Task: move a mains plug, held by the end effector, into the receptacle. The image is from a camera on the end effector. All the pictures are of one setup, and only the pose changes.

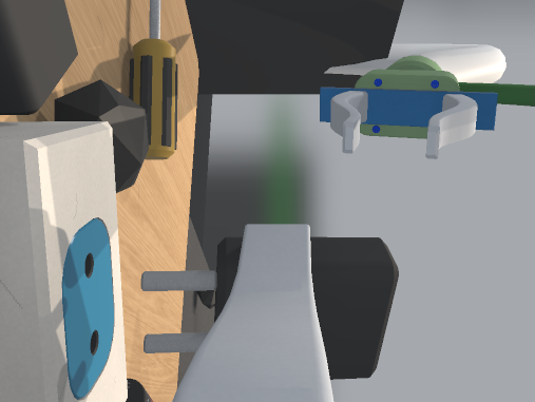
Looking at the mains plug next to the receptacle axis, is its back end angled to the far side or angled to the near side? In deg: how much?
far side, 8°
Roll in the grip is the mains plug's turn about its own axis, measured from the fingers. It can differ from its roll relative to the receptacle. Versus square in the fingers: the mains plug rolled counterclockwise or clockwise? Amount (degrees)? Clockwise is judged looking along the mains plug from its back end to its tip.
0°
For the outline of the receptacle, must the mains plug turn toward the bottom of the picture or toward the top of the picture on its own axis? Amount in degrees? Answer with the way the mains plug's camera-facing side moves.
up, 18°
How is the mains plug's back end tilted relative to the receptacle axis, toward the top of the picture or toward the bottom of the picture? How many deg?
0°
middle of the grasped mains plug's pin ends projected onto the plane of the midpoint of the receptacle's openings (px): [90, 314]
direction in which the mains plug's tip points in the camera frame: [-0.98, -0.03, -0.18]

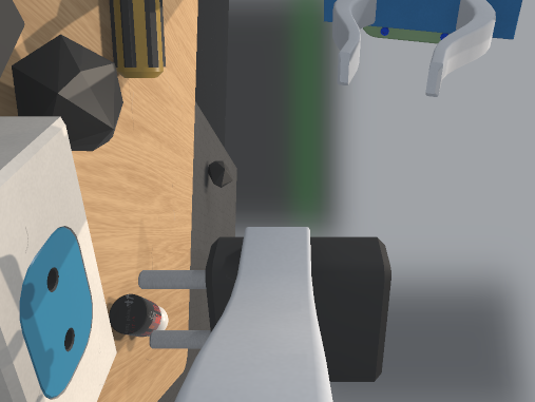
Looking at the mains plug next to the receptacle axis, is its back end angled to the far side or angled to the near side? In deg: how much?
0°
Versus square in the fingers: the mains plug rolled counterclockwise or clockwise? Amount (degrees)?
0°
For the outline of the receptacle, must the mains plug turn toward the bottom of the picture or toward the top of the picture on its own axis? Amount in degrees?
0°
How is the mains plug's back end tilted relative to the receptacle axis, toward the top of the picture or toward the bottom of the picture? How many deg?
0°
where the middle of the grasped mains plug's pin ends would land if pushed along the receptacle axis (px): [61, 310]
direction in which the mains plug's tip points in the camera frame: [-1.00, 0.00, 0.00]

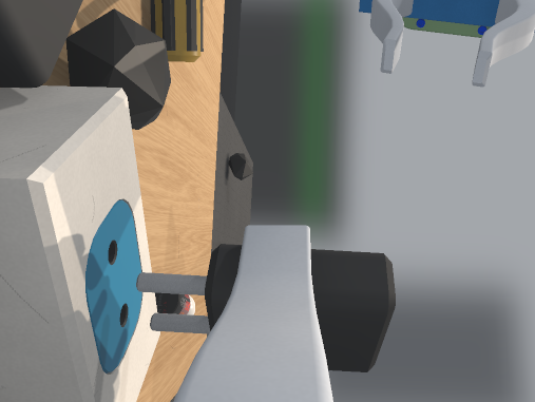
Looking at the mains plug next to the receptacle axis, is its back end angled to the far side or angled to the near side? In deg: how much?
far side, 1°
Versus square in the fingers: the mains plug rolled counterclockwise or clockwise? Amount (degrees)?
counterclockwise, 19°
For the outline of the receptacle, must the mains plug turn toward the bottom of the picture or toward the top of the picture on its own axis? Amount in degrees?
up, 19°
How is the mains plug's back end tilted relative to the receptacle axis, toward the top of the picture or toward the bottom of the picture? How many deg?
down, 1°
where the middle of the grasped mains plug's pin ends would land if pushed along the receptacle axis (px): [121, 302]
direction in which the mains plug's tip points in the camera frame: [-1.00, -0.06, -0.01]

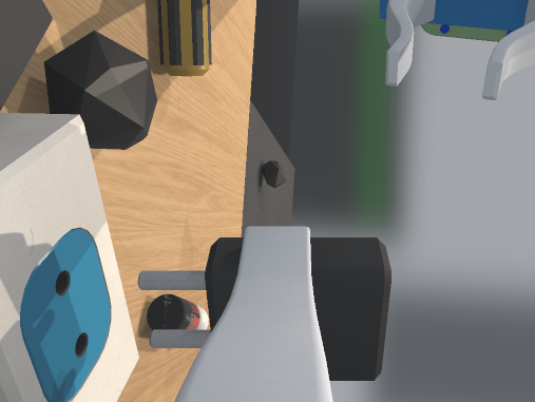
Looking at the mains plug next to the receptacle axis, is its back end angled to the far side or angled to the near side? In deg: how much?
far side, 6°
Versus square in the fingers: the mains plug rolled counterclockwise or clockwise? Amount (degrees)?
counterclockwise, 1°
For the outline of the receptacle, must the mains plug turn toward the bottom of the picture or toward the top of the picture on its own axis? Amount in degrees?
up, 1°
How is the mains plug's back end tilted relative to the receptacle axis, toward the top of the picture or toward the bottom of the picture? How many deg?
up, 4°
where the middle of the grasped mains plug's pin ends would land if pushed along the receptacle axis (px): [86, 306]
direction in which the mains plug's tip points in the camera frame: [-1.00, 0.00, 0.00]

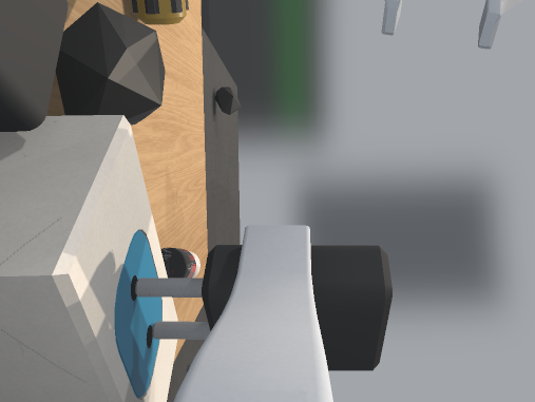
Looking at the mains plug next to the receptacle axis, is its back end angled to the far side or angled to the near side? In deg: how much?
near side, 2°
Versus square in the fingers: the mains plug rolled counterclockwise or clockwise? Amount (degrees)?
counterclockwise, 15°
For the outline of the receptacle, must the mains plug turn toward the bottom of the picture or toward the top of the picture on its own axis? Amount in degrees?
up, 4°
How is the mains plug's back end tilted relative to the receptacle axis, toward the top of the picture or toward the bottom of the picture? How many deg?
down, 2°
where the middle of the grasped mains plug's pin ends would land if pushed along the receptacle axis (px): [144, 309]
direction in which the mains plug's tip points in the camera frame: [-1.00, 0.00, 0.02]

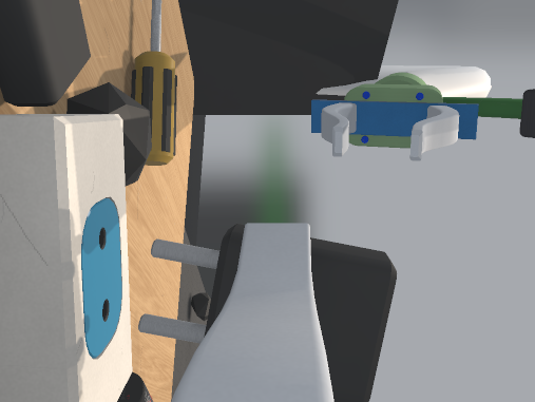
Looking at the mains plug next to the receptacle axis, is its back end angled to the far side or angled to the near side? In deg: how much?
near side, 1°
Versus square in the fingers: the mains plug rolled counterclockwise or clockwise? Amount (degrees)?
clockwise, 21°
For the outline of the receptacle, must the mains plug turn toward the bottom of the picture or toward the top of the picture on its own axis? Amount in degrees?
0°
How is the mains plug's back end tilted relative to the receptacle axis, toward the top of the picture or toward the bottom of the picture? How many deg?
down, 12°
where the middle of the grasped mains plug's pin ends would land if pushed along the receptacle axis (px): [92, 286]
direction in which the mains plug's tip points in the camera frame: [-0.98, -0.19, -0.01]

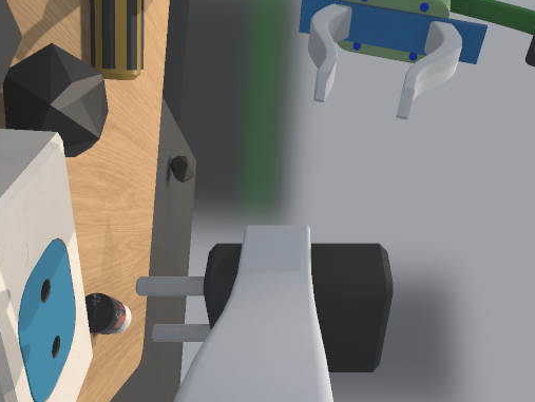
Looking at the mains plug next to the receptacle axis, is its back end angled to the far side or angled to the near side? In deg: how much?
near side, 6°
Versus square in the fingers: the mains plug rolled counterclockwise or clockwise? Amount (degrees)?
counterclockwise, 12°
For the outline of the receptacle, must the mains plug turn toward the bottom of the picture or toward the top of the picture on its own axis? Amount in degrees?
up, 11°
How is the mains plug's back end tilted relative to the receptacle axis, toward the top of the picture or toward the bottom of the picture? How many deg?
up, 1°
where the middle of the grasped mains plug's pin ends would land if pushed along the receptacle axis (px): [40, 307]
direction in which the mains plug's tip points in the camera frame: [-1.00, 0.00, 0.00]

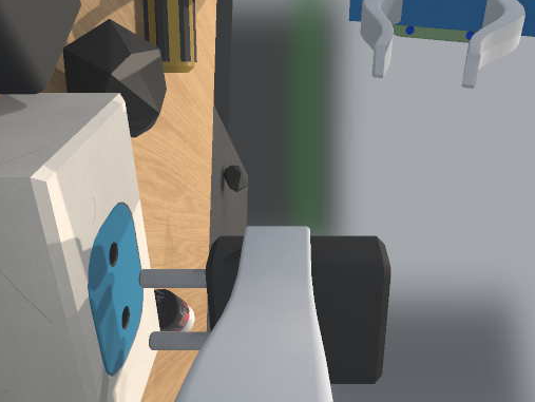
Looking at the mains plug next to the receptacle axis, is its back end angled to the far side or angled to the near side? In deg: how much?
0°
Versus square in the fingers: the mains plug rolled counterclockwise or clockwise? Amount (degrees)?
clockwise, 3°
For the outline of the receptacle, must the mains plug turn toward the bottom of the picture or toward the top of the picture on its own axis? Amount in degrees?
down, 1°
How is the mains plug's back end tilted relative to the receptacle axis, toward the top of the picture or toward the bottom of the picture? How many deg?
0°
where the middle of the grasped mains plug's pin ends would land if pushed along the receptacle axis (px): [121, 310]
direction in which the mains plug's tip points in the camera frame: [-1.00, 0.00, 0.00]
